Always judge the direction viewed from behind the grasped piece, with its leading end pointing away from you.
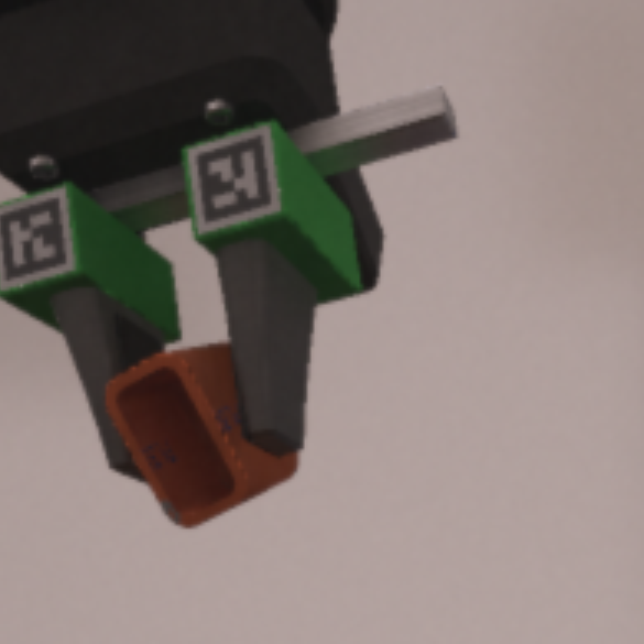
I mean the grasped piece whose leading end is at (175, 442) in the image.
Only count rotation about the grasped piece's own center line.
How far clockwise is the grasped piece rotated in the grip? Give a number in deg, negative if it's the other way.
13

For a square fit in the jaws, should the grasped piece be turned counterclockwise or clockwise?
counterclockwise
